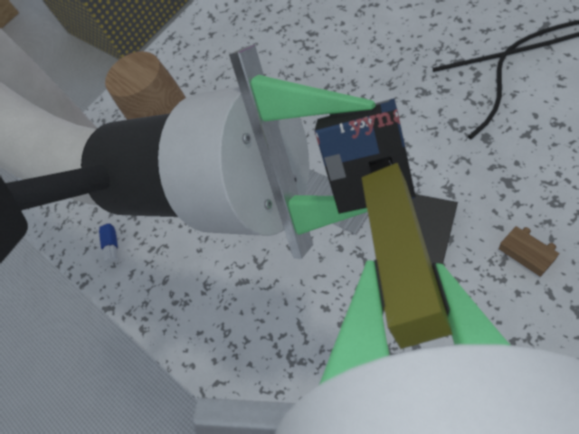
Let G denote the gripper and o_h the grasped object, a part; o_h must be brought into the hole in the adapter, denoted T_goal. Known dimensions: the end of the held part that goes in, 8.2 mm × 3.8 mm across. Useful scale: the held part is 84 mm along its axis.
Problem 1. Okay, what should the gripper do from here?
Swing the part's back end 4 deg to the left and 10 deg toward the viewer, pivoting on its leading end. Turn it 10 deg clockwise, as seen from its back end. Then slide it straight in.
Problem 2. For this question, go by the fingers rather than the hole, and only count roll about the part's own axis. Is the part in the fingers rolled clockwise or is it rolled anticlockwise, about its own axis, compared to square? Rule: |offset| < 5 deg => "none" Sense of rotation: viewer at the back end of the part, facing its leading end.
Anticlockwise
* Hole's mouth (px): (381, 164)
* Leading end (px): (380, 165)
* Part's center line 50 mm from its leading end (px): (399, 246)
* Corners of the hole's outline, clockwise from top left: (368, 161), (391, 156), (393, 167), (370, 172)
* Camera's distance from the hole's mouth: 19.8 cm
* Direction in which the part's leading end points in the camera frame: [0.05, -0.60, 0.80]
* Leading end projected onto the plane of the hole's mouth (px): (380, 164)
